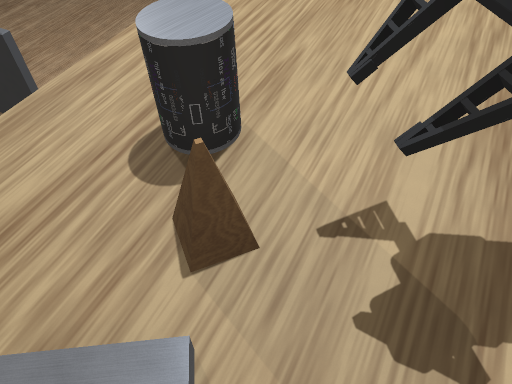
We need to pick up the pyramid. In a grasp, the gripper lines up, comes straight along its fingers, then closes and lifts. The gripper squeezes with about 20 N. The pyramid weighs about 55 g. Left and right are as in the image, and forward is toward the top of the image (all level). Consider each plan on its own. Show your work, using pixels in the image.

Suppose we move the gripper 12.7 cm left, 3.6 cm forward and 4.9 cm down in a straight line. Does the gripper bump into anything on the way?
Path of the gripper's tip: (373, 110) to (175, 140)
Height above the table: 10.5 cm to 5.6 cm
After 11.0 cm, a finger hits the pyramid at (216, 168).
Answer: Yes.

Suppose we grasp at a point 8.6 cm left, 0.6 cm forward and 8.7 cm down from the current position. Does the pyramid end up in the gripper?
Open fingertips: (228, 175) and (243, 235)
Their height above the table: 1.9 cm
Way in: clear.
The fingers overlap it by 0.8 cm from their tips.
They only catch its edge, so the first finger pushes it aside.
Answer: No.
